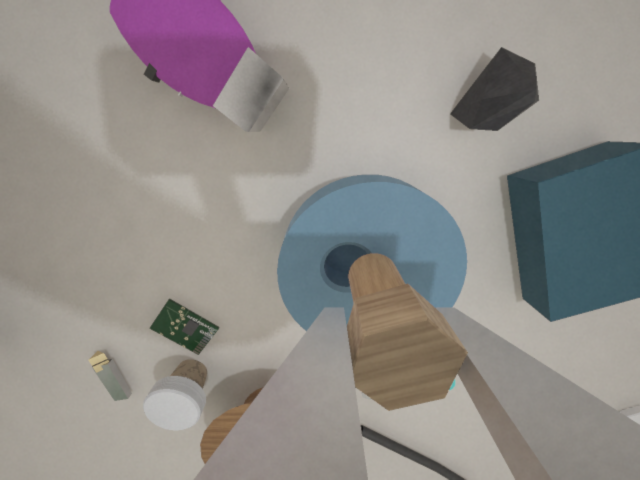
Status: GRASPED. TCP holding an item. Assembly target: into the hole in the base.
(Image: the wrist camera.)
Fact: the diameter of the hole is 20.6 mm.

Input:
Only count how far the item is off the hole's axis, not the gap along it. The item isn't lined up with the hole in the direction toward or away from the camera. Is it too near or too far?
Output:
Too far

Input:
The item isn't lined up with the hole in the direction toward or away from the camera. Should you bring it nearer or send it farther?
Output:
Nearer

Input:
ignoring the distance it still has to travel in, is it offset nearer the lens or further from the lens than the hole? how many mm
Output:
further from the lens, 4.6 mm

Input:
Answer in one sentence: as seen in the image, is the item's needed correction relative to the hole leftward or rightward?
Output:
Its needed correction is leftward.

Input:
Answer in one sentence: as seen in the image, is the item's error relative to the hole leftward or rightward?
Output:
Its error is rightward.
